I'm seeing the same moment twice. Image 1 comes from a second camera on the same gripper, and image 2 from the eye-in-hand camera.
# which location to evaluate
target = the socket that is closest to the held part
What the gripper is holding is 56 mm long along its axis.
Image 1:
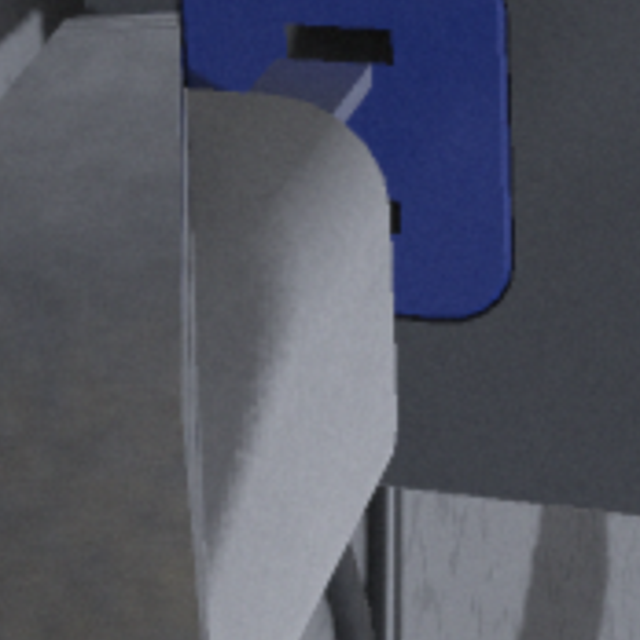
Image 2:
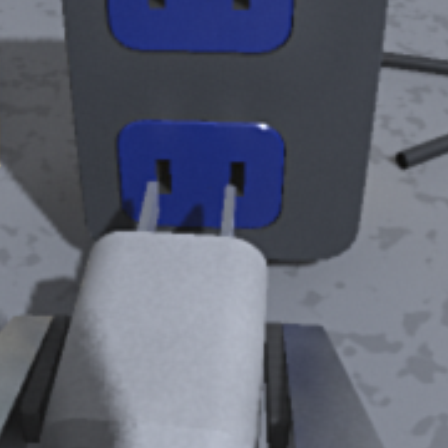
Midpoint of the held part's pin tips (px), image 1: (329, 160)
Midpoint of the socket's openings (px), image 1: (343, 130)
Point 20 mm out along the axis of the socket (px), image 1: (255, 264)
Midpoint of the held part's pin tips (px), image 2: (192, 197)
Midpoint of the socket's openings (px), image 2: (200, 177)
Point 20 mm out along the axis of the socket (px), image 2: (192, 254)
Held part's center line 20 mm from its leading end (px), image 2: (178, 281)
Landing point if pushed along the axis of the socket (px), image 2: (194, 173)
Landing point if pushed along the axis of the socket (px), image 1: (356, 118)

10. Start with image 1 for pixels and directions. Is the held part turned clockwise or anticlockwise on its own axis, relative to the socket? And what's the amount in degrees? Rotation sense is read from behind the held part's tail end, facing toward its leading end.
Clockwise, 0.2°

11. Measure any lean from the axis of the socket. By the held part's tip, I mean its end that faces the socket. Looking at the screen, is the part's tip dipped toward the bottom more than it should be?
Yes

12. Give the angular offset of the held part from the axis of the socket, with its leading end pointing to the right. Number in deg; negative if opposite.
0.7

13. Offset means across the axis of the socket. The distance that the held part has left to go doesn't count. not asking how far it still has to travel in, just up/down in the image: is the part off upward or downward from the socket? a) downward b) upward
b

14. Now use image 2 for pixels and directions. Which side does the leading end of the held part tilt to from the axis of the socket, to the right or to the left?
Right
